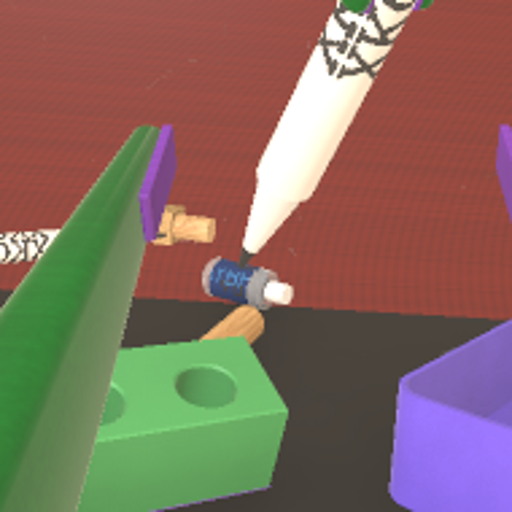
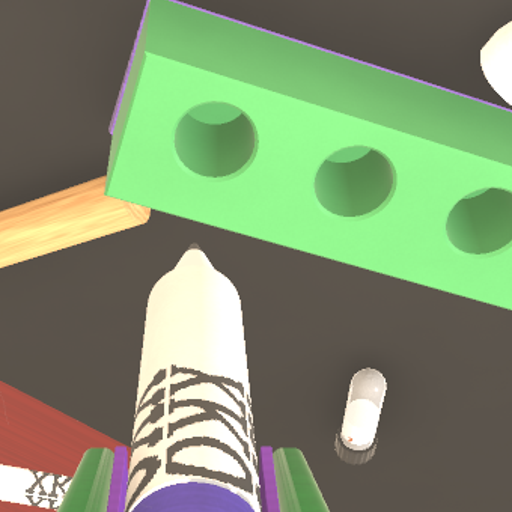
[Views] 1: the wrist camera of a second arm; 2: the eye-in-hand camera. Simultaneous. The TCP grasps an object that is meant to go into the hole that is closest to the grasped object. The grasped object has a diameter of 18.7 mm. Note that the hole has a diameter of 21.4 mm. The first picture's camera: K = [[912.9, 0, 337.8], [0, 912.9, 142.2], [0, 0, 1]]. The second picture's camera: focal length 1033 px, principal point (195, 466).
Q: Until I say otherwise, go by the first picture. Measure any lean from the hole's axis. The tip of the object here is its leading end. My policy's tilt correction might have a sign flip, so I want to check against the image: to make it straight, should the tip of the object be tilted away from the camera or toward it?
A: The tip should be tilted toward the camera.
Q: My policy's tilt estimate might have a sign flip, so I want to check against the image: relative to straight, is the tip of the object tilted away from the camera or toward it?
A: The tip is tilted away from the camera.
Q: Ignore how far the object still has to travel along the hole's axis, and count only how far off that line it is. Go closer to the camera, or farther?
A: Closer.
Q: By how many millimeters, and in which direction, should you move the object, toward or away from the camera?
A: 3.7 mm toward the camera
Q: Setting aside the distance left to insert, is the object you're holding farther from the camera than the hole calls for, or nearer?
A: Farther
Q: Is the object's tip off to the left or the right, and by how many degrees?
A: The left, 11°
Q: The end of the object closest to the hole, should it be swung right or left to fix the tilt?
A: It should be swung right.
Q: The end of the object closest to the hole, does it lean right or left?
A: It leans left.
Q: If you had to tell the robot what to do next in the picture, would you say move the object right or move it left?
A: I'd say move it left.
